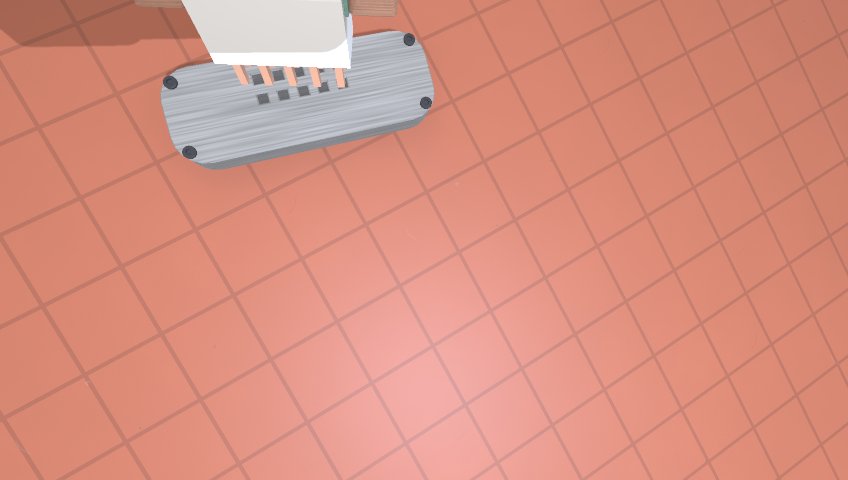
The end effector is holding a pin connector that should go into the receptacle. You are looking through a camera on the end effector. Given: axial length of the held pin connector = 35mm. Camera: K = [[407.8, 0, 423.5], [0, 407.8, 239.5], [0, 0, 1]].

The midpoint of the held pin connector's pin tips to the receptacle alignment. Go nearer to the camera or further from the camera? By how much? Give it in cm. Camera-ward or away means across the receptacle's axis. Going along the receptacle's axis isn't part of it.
further, 0.8 cm
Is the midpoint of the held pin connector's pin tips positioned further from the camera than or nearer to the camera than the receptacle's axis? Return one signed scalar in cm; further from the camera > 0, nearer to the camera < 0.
-0.8
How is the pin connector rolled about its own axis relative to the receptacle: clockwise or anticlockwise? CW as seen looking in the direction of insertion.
clockwise
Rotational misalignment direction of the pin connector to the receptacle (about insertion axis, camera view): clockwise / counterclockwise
clockwise
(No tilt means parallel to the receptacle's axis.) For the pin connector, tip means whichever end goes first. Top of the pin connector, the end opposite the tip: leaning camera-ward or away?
Away
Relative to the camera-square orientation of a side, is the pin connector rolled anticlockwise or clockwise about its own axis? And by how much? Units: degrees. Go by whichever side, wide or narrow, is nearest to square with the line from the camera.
clockwise, 18 degrees
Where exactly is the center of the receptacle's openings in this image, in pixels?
(300, 80)
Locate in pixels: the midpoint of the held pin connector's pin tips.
(295, 74)
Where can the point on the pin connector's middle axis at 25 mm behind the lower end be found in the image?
(275, 8)
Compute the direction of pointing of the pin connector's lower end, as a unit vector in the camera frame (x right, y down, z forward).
[-0.06, 0.38, 0.92]
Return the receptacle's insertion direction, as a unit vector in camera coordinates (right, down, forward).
[-0.17, 0.03, 0.99]
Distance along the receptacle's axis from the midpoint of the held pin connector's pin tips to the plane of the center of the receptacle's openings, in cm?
2.5 cm
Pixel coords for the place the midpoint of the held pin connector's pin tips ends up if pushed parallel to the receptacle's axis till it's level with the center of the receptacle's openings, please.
(303, 100)
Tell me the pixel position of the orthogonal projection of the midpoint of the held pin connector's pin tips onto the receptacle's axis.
(291, 50)
